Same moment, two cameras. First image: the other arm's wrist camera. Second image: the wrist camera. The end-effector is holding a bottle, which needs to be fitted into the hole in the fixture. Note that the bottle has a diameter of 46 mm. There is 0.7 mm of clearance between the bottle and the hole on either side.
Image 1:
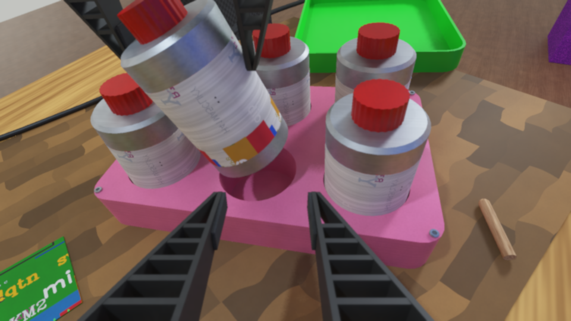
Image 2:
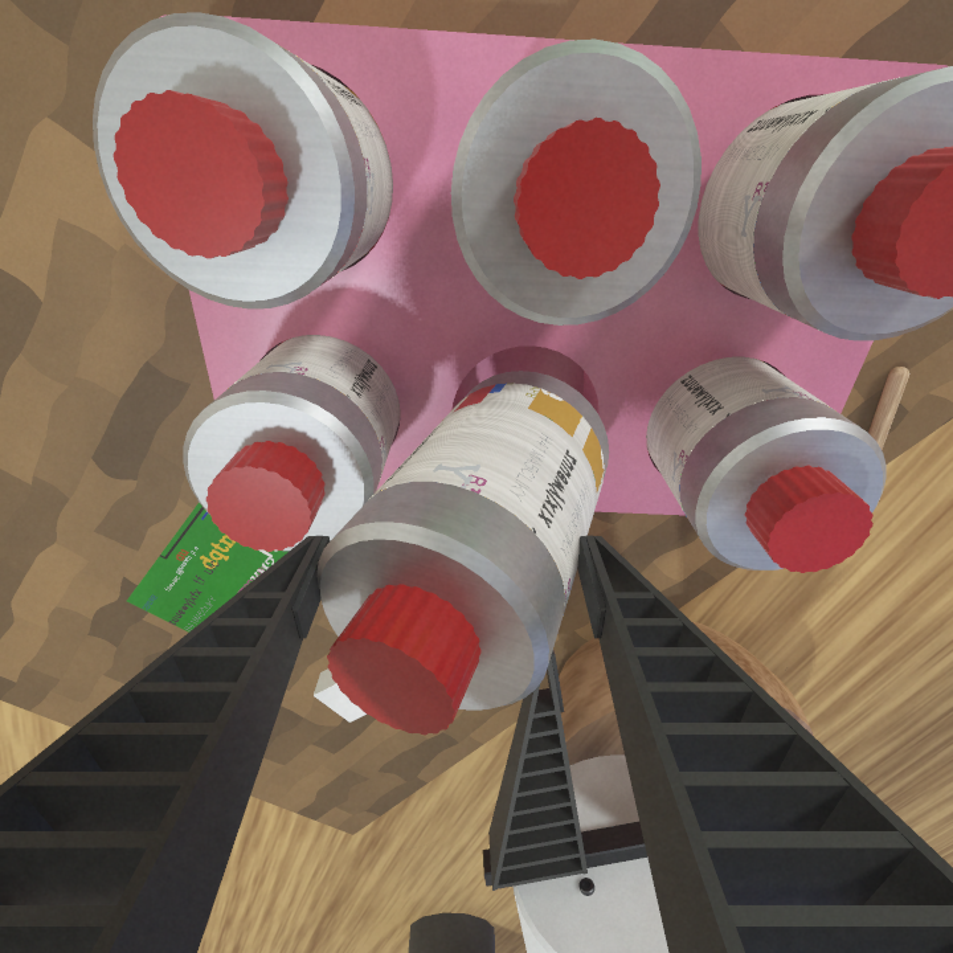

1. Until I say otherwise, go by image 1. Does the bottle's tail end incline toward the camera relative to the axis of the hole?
no
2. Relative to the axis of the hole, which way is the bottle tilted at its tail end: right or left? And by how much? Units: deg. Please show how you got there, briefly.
Leading end at (252, 147)
50 mm back along its center line: (198, 73)
If it were straight, that would be at (234, 65)
The difference has a component of 37.6 px left
At about 2.26 px/mm, that's 37.6 / 2.26 = 16.6 mm
Its tail end leans asin(16.6 / 50) = 19° that way, so its leading end points right
Final answer: left, 19 degrees
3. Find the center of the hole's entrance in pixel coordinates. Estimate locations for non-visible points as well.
(257, 169)
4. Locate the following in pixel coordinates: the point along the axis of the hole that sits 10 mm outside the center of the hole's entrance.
(255, 158)
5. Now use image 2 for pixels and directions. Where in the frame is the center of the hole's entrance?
(524, 418)
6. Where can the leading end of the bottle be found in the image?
(529, 444)
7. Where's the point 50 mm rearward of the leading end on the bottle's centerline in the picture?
(467, 552)
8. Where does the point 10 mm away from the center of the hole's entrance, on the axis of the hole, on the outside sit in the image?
(527, 432)
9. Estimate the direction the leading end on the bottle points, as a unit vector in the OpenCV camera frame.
[0.34, -0.52, 0.78]
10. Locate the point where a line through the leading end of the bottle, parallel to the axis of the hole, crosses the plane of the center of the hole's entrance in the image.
(524, 417)
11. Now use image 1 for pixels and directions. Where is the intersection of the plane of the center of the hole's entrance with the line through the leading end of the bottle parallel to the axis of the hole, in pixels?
(257, 169)
